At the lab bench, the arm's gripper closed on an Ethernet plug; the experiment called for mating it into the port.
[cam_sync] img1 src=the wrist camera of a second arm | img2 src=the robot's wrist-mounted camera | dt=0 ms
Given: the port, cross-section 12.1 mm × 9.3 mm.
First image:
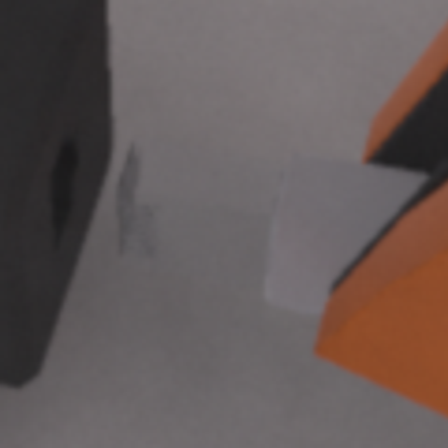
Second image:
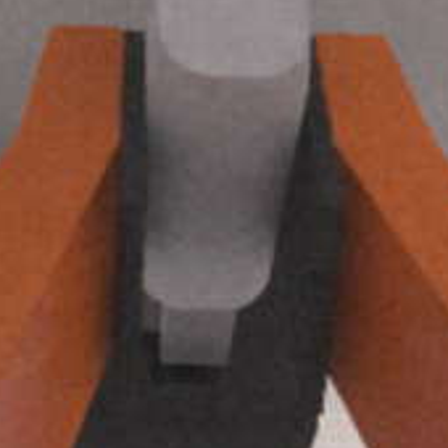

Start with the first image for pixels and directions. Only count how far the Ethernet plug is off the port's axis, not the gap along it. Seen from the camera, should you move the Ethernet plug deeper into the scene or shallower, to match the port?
Deeper

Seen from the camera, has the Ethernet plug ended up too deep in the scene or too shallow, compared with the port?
Too shallow

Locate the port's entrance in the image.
[62, 189]

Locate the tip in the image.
[126, 200]

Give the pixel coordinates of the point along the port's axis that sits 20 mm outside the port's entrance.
[263, 226]

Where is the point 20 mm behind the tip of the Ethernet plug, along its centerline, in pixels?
[330, 237]

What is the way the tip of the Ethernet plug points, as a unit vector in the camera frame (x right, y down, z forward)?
[-0.97, -0.18, 0.18]

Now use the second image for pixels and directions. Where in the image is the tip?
[192, 308]

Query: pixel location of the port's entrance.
[183, 325]

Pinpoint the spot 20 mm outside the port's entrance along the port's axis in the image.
[194, 239]

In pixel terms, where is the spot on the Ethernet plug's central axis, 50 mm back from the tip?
[228, 42]

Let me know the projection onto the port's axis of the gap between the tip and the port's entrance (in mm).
6.7 mm

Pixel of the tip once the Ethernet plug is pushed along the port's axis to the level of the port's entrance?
[189, 335]

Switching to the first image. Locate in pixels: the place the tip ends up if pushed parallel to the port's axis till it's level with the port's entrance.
[60, 187]
